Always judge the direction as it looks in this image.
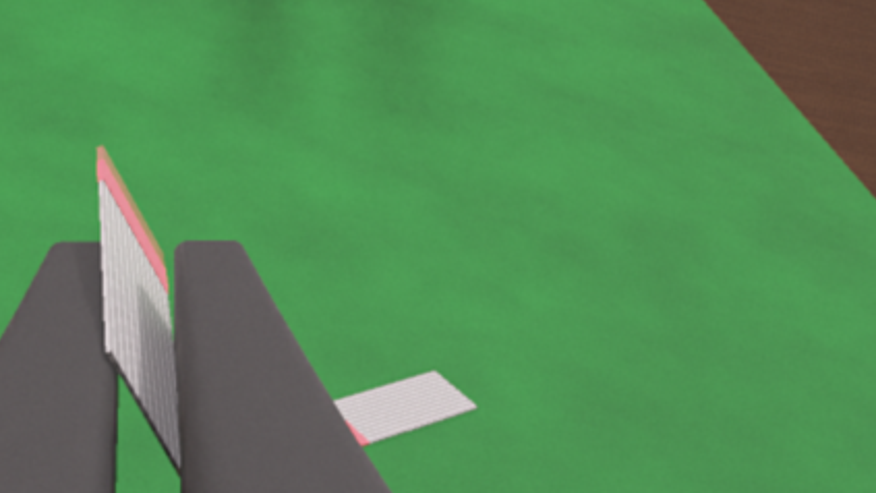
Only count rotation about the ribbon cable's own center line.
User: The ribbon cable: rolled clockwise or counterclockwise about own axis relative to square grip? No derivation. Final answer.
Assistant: Counterclockwise

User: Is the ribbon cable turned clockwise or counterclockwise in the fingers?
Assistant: Counterclockwise
